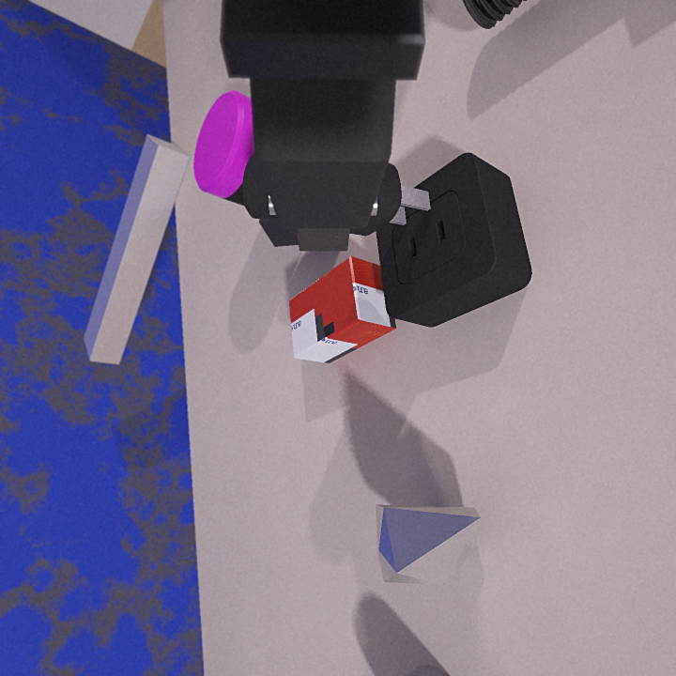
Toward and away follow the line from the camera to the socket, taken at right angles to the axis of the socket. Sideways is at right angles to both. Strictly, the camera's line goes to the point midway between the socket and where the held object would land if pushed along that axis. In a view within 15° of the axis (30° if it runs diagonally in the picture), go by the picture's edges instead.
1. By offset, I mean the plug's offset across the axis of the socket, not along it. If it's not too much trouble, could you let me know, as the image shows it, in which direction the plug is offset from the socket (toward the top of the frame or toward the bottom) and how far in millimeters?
Toward the top of the frame, 8 mm

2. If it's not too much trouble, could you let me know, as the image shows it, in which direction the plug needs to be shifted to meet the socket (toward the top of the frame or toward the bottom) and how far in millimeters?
Toward the bottom of the frame, 8 mm

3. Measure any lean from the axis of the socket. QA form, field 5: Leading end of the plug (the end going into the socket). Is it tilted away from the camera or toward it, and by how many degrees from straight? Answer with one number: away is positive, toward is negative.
-3°

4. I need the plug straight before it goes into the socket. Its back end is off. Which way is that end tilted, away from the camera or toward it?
Away from the camera.

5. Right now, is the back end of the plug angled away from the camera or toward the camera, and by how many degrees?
Away from the camera, 3 degrees

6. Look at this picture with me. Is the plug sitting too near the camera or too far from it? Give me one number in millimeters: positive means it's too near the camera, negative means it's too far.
-9 mm

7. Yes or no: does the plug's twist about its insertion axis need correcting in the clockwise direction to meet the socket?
No

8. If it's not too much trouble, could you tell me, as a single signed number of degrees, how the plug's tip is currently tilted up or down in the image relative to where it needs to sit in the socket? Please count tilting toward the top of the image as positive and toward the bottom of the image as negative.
+9°

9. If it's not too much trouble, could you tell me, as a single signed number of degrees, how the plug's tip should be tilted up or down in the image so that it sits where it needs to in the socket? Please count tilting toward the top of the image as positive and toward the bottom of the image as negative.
-9°

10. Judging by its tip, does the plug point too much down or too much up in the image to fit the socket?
up
